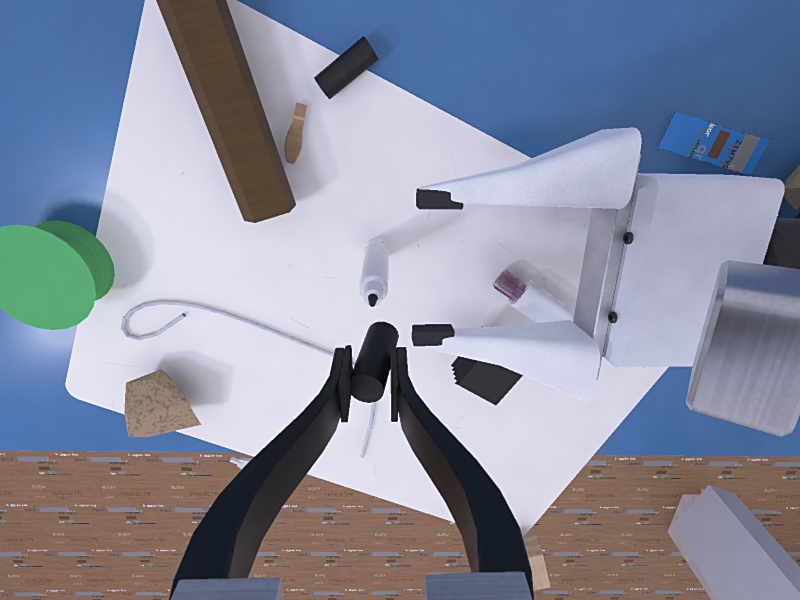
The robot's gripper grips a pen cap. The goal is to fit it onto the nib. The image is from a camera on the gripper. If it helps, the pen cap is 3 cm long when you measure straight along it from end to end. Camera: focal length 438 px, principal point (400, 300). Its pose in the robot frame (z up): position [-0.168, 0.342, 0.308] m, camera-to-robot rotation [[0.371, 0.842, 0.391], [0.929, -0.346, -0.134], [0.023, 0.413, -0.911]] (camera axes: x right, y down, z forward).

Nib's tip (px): (372, 304)
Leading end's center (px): (383, 334)
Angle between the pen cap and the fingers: 13 degrees
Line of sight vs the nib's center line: 25 degrees
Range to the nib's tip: 18.4 cm
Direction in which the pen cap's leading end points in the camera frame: [0.16, -0.52, 0.84]
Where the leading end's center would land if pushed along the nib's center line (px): (383, 308)
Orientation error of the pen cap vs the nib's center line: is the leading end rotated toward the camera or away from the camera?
Toward
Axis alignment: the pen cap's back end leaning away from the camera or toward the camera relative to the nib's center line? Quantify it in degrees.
Away, 8 degrees
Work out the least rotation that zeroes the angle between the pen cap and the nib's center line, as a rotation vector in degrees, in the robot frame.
[-12, -3, 0]
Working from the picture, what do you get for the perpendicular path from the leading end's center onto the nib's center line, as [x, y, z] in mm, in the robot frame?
[-3.8, -3.7, 0.0]
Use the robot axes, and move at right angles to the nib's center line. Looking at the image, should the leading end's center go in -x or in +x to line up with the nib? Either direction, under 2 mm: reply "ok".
-x
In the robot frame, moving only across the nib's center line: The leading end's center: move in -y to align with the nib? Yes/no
Yes
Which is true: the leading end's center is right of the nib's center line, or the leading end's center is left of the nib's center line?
Right
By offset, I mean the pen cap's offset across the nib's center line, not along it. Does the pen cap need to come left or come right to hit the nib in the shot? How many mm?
Left, 5.0 mm
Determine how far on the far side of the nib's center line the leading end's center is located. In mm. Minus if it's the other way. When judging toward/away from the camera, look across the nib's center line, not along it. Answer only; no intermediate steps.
1.8
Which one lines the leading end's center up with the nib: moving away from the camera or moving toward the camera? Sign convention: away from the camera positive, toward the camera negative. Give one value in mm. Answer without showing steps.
-1.8
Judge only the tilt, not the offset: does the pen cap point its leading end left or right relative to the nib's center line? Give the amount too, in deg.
Right, 10 degrees
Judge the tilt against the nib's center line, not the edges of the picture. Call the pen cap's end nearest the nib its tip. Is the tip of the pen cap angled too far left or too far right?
Too far right
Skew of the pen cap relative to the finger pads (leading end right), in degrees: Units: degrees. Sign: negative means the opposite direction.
10
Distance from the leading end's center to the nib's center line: 5.3 mm
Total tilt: 13 degrees
